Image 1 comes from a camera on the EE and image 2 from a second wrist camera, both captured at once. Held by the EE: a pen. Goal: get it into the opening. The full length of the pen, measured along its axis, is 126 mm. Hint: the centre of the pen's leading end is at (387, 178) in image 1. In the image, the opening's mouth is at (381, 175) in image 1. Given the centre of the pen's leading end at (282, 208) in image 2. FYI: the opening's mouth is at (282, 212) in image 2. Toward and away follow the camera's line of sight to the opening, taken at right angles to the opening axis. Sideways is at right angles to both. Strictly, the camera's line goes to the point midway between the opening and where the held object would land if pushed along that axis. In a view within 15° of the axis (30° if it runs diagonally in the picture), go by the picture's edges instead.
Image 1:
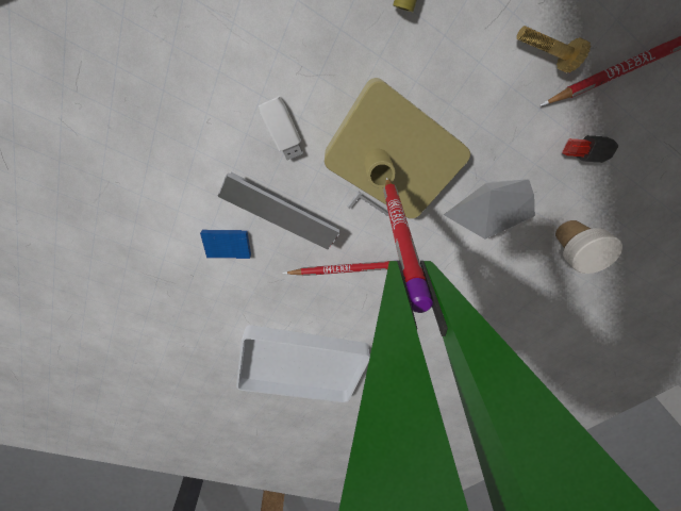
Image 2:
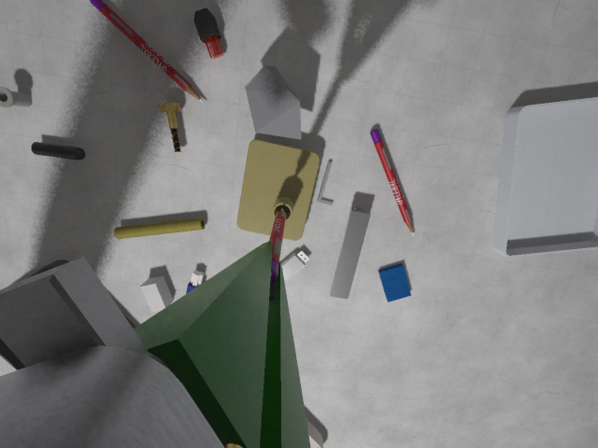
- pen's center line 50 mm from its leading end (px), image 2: (278, 226)
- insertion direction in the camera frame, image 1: [-0.02, -0.59, 0.81]
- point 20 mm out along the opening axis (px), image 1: (385, 186)
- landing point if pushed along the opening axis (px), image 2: (282, 208)
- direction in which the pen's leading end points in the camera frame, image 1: [0.02, -0.58, 0.81]
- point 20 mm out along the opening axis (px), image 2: (280, 218)
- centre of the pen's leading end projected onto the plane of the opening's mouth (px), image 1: (386, 177)
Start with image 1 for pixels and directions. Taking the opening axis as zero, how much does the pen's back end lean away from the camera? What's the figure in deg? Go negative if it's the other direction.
-1.2
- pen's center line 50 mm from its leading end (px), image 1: (396, 211)
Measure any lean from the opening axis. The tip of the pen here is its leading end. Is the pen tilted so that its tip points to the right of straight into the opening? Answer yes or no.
yes
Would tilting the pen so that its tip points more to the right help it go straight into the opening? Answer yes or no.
no
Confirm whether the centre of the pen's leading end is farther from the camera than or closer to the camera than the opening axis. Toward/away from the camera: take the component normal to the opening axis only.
farther
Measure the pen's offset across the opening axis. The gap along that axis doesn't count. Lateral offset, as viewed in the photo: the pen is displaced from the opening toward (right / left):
Right
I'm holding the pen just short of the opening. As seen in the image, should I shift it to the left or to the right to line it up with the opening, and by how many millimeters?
To the left, 2.9 mm
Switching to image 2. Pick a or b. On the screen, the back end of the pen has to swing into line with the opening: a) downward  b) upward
b
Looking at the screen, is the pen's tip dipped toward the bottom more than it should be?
No
